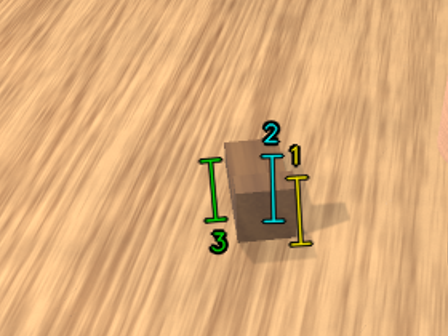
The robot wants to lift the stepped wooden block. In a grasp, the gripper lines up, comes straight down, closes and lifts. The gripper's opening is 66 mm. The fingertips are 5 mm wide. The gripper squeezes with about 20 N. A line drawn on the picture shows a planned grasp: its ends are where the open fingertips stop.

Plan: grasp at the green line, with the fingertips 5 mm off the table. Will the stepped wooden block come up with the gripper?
No
